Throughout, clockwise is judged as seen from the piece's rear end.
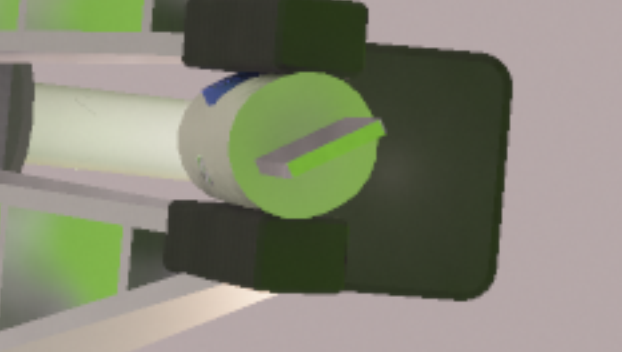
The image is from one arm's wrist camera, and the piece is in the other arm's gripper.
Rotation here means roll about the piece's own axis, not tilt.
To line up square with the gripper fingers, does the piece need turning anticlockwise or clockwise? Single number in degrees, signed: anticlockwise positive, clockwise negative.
+29
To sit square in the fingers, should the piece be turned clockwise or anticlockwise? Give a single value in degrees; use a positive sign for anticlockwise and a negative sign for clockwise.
+29
